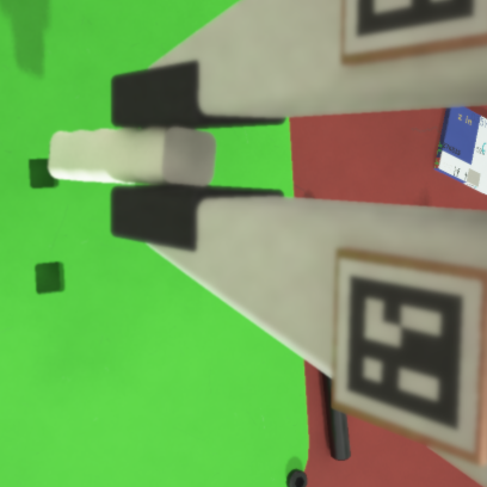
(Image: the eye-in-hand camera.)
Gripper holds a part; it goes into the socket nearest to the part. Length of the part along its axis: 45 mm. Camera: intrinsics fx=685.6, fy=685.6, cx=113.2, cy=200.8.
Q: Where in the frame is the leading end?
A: [61, 156]
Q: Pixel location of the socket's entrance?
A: [43, 172]
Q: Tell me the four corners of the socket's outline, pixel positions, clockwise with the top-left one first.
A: [28, 157], [57, 156], [59, 187], [30, 188]
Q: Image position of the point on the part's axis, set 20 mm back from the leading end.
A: [109, 156]
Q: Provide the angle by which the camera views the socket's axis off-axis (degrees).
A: 20
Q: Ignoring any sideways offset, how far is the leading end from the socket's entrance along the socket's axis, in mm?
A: 10.2 mm
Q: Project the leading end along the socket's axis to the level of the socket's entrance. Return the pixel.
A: [45, 160]
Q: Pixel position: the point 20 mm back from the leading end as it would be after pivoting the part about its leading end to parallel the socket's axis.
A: [100, 146]
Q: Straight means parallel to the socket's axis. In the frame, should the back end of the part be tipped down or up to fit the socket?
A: up
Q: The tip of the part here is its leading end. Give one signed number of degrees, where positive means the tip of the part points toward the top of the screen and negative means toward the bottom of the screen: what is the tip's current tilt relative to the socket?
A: 6
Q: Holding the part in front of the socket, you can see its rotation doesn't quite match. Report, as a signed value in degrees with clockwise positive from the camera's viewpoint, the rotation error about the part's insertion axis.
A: +7 degrees
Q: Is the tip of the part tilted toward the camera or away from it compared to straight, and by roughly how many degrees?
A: Toward the camera, 5°
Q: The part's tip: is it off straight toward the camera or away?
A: Toward, by 5°.
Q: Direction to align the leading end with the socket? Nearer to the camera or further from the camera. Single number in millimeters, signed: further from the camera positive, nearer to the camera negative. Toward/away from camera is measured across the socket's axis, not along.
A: -1.0
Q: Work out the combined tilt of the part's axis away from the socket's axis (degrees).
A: 8
